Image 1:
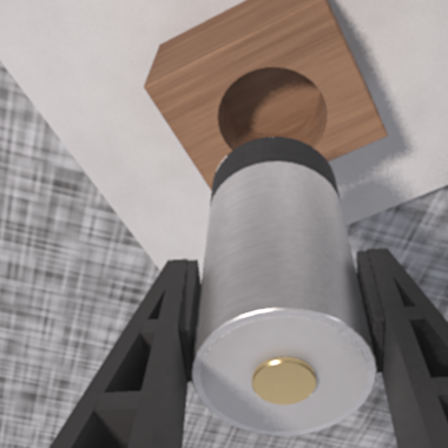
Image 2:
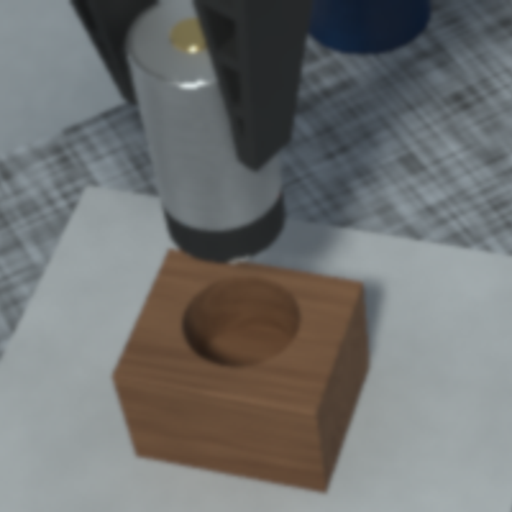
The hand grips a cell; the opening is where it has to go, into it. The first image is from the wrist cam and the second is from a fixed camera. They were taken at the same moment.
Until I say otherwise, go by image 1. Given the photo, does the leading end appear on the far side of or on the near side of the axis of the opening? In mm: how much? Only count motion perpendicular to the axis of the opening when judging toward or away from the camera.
Far side, 0.6 mm
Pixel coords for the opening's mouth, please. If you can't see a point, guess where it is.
(272, 118)
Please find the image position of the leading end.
(274, 190)
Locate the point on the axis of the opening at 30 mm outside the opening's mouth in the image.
(275, 165)
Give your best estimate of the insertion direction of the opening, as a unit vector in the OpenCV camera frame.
[0.00, -0.50, 0.87]
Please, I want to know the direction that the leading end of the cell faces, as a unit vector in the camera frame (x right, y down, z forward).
[0.01, -0.49, 0.87]
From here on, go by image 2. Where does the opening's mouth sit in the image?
(241, 320)
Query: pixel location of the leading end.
(226, 219)
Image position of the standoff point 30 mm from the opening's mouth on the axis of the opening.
(227, 249)
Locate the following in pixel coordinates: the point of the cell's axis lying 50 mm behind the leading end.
(200, 73)
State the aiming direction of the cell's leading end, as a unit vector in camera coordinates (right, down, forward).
[0.03, 0.50, 0.86]
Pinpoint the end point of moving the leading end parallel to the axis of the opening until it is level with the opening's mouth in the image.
(244, 320)
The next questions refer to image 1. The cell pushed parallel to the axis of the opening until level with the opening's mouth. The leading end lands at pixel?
(269, 120)
